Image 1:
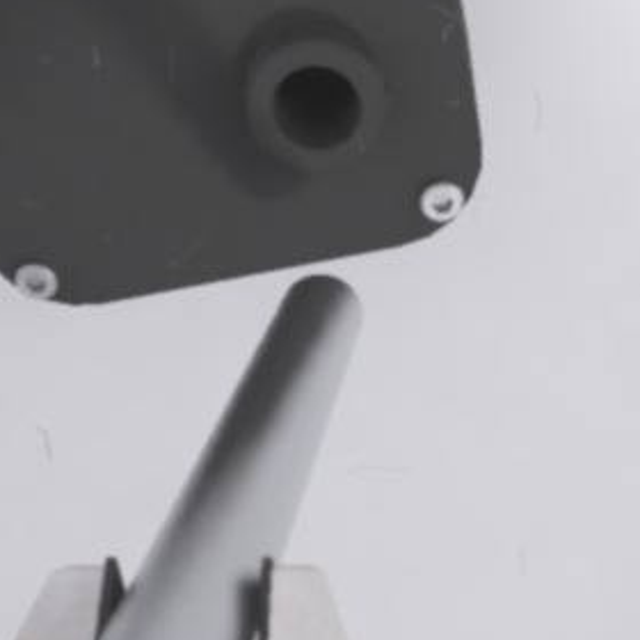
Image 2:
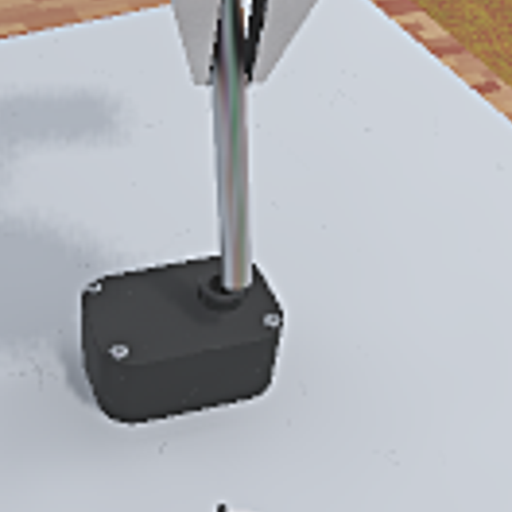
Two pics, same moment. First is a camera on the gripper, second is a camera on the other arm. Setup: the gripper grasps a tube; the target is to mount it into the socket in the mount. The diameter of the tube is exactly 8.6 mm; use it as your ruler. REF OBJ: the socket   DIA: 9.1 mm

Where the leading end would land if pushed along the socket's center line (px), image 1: [324, 241]
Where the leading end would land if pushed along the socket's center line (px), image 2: [231, 318]

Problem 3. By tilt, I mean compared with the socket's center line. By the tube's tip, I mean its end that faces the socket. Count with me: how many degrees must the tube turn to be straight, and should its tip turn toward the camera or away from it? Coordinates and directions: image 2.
15 degrees, away from the camera.

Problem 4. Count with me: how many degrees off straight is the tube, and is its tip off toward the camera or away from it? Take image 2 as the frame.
15 degrees, toward the camera.
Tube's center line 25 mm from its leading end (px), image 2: [233, 195]
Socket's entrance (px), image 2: [223, 283]

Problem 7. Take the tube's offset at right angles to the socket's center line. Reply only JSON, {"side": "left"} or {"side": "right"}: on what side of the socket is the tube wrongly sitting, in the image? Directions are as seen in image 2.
{"side": "right"}

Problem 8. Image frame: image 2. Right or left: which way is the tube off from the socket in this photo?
It's off to the right.
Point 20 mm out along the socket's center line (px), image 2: [229, 230]
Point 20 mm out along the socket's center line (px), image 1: [310, 209]
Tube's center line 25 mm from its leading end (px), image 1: [282, 404]

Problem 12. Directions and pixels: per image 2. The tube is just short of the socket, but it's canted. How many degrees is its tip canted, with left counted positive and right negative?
-9°

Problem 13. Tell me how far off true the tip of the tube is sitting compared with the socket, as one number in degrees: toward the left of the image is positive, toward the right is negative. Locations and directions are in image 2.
-9°
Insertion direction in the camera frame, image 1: [0.00, -0.67, 0.74]
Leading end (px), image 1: [321, 314]
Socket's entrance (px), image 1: [315, 109]
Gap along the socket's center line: 1.42 cm
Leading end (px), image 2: [237, 281]

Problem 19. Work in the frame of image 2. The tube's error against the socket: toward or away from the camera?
Toward

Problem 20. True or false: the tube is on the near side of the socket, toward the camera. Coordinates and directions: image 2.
True

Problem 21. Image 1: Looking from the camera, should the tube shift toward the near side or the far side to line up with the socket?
Near side

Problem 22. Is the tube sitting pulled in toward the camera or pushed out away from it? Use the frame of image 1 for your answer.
Pushed out away from the camera, 15.4 mm.
